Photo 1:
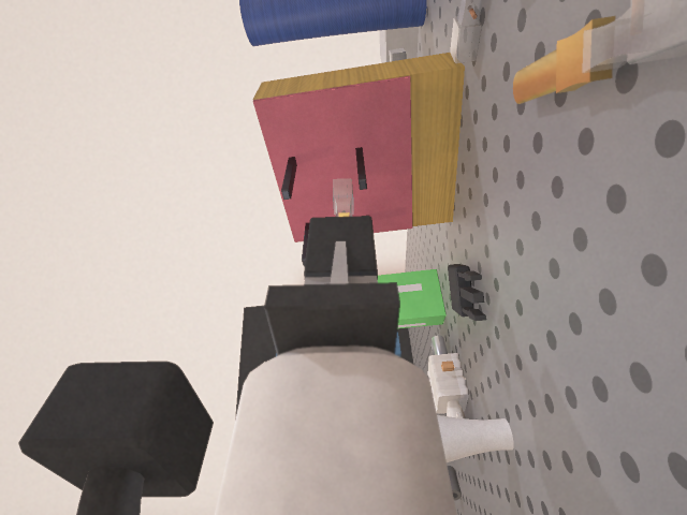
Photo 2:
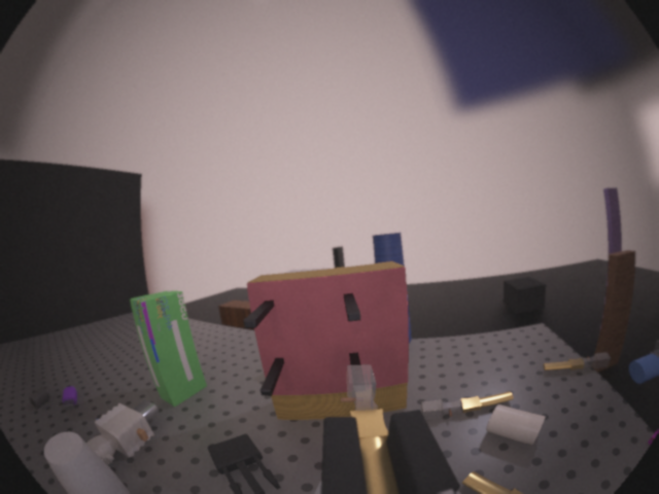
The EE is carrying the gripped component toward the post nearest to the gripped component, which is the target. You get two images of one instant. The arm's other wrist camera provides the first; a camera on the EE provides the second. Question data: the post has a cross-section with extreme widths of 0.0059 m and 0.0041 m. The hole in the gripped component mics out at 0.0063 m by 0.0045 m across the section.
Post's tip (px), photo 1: (362, 185)
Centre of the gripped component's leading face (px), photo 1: (342, 188)
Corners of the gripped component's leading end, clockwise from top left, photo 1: (332, 178), (351, 177), (352, 197), (333, 198)
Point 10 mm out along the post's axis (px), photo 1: (364, 195)
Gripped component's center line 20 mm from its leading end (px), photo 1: (343, 211)
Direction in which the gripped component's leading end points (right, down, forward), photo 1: [-0.03, -0.67, 0.74]
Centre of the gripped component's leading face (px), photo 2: (358, 373)
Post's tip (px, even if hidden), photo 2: (360, 389)
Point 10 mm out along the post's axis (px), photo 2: (362, 401)
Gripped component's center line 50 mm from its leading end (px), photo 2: (373, 455)
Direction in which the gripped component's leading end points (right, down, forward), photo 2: [0.01, -0.03, 1.00]
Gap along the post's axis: 0.3 mm
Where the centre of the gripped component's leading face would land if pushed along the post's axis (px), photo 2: (358, 372)
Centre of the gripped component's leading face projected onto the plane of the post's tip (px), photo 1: (342, 188)
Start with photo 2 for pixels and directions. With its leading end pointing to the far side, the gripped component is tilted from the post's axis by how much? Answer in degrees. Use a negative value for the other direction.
-0.8
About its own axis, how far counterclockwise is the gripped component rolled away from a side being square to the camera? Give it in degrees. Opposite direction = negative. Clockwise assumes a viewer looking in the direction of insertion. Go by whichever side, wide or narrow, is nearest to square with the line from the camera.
-10.5
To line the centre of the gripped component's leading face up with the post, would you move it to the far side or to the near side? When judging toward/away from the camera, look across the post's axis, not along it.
Far side
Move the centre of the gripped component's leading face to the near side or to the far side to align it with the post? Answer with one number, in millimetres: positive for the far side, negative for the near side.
+10.3
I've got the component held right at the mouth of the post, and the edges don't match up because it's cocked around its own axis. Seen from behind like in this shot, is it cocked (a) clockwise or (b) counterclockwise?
a
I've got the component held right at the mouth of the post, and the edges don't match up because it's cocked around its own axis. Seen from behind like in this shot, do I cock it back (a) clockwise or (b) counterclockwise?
b
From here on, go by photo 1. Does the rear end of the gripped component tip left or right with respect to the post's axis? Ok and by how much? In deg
Right, 0.8°
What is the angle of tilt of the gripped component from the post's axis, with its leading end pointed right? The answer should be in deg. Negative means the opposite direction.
-0.8
